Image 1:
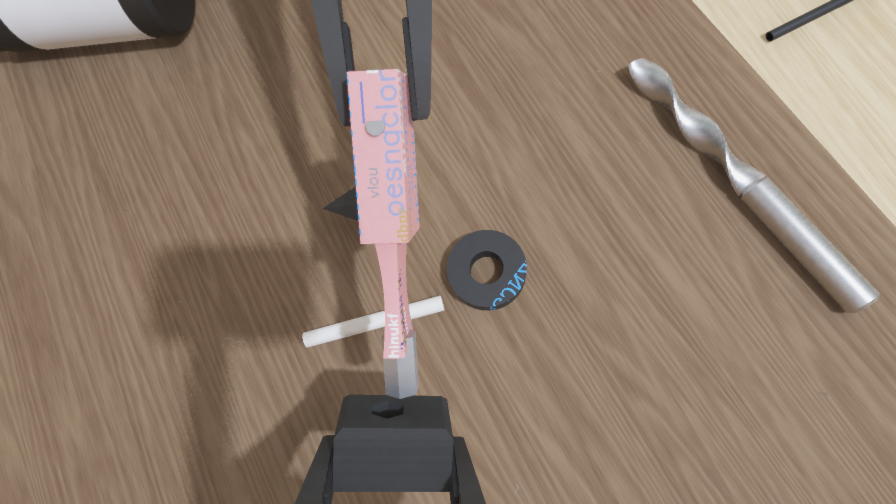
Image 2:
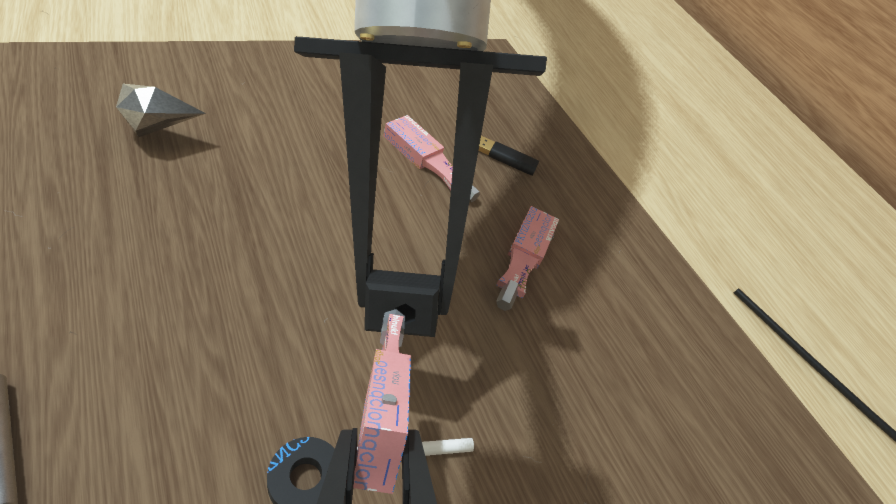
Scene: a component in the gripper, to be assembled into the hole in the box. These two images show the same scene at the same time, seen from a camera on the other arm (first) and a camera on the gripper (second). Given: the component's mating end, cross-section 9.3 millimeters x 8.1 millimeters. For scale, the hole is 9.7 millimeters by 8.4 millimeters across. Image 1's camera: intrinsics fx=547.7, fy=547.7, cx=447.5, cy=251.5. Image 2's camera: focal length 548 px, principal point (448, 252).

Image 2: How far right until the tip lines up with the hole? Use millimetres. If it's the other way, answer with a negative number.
3.7
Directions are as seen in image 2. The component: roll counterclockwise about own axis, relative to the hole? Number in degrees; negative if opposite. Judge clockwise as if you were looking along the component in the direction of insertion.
-9
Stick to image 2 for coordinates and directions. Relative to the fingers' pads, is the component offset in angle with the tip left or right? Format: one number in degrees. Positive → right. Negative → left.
3
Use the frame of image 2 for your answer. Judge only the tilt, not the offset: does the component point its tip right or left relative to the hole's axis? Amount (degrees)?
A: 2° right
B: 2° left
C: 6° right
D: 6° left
D
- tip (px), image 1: (402, 391)
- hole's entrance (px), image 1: (387, 409)
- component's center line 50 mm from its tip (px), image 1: (389, 201)
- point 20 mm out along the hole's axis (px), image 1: (390, 338)
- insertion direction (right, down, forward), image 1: [-0.05, 0.98, 0.20]
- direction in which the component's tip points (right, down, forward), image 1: [0.04, 0.98, 0.21]
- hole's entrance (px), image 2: (404, 314)
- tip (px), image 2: (393, 319)
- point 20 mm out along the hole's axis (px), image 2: (397, 338)
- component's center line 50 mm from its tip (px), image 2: (386, 393)
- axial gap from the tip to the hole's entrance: 5.5 mm
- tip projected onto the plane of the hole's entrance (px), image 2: (395, 312)
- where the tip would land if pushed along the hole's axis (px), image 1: (401, 410)
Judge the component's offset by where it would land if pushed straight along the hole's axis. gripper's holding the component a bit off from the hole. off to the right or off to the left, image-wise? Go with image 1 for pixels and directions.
to the right
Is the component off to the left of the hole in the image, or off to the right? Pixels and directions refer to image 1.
It's off to the right.
